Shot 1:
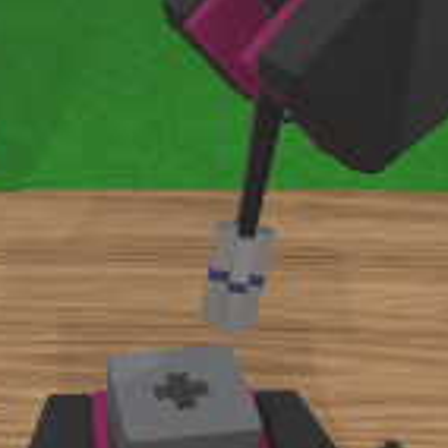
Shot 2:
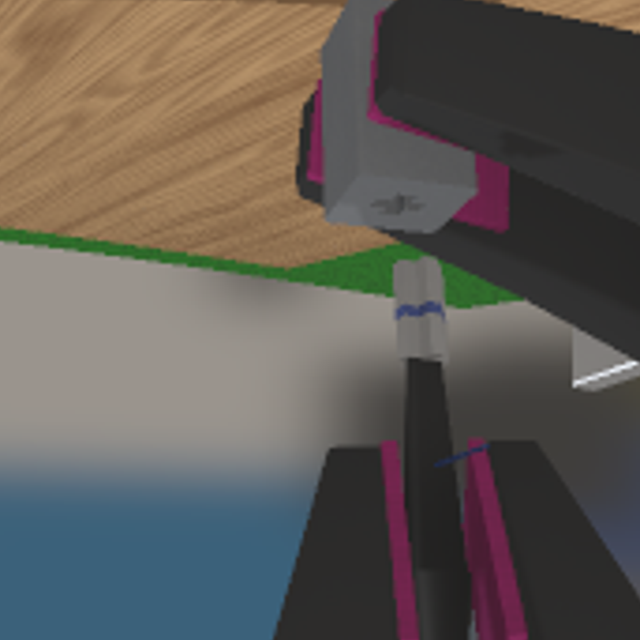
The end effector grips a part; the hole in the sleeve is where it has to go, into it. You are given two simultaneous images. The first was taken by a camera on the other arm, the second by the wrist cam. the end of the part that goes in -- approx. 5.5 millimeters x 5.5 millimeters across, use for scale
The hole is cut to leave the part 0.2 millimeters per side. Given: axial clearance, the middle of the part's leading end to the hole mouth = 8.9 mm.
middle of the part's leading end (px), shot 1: [226, 322]
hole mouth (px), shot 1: [182, 390]
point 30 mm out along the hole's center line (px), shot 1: [198, 135]
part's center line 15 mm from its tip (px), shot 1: [252, 193]
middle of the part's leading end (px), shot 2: [417, 266]
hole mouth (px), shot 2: [398, 205]
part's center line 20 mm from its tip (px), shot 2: [428, 441]
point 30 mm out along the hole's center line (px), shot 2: [407, 460]
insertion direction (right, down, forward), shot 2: [-0.01, -0.98, 0.19]
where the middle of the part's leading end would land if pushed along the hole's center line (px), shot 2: [413, 192]
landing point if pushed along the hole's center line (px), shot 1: [219, 388]
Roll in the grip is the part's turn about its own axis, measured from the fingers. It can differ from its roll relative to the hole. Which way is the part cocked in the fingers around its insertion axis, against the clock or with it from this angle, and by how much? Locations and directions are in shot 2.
With the clock, 31.8°
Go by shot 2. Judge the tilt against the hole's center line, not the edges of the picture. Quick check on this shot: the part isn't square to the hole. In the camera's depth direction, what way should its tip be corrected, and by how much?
Toward the camera, 5.0°
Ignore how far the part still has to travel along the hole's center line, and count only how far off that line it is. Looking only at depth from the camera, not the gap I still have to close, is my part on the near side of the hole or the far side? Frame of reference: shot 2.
It's on the near side.
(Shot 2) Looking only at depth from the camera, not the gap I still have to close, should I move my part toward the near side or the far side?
Toward the far side.
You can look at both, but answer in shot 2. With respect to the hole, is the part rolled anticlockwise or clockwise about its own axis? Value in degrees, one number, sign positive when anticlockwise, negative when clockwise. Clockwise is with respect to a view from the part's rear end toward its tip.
-14.4
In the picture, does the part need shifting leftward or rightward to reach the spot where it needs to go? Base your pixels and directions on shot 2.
It needs shifting leftward.
